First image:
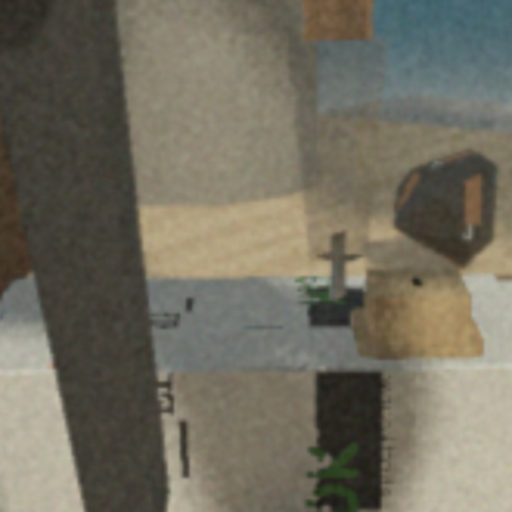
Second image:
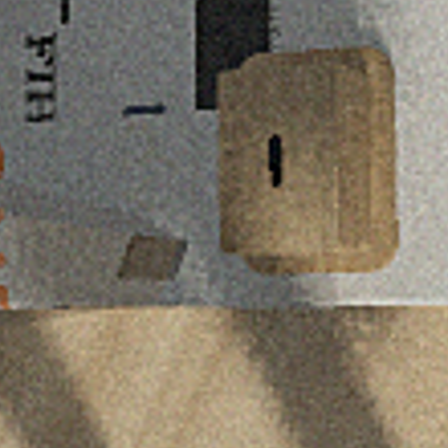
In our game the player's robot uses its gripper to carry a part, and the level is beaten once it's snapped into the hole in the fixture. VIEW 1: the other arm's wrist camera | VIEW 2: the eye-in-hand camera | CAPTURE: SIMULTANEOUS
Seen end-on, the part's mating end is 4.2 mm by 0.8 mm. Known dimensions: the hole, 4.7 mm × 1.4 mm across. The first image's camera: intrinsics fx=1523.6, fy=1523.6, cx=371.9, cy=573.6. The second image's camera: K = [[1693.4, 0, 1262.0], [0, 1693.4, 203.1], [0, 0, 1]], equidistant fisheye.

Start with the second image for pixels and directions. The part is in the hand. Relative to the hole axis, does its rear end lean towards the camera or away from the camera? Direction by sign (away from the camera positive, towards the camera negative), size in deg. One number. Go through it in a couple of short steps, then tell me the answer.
If it were straight, the part would be seen about 36° from end-on
It's seen about 36° from end-on
Its rear end leans 36 - 36 = 0°
Final answer: 0
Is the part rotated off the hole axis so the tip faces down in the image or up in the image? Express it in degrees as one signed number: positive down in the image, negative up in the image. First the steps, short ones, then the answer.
Tip at [179, 259]
20 mm back along its center line: [45, 252]
If it were straight, that would be at [45, 268]
The difference has a component of 16.6 px up in the image
At about 12.48 px/mm, that's 16.6 / 12.48 = 1.3 mm
Its rear end leans asin(1.3 / 20) = 4° that way, so its tip points down in the image
Final answer: 4
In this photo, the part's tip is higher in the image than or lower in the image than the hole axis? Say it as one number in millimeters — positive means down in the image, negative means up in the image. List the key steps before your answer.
Tip at [179, 259], hole at [275, 160]
Gap along the axis ≈ 0.3 mm
Pushed straight in, it lands at [181, 259]
Its miss has a component of 96.1 px down in the image
Scale that way ≈ 11.22 px/mm
Offset = 96.1 / 11.22 = 8.6 mm
Final answer: 8.6
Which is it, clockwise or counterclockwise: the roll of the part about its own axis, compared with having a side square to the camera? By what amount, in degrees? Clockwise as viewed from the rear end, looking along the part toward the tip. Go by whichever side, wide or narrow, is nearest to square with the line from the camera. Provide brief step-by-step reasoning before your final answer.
Across its tip, its midline runs from [172, 279] to [186, 238]
Square to the camera, that would run from [178, 281] to [180, 236]
So it's rolled about 23° clockwise
Final answer: clockwise, 23 degrees
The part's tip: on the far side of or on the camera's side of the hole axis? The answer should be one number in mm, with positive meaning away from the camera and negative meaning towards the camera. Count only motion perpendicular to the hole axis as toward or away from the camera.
11.1
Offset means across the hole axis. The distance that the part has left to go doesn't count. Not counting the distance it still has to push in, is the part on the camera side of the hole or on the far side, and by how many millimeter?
On the far side, 11.1 mm.
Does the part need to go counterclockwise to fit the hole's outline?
Yes
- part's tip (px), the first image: [338, 296]
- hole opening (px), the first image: [417, 282]
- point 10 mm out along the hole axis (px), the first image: [418, 208]
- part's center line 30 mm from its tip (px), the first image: [338, 55]
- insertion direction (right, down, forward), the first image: [-0.01, 0.91, 0.42]
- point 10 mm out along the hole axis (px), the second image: [215, 159]
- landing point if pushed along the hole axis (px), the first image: [338, 298]
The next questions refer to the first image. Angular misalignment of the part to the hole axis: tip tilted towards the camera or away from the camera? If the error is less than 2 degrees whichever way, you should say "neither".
towards
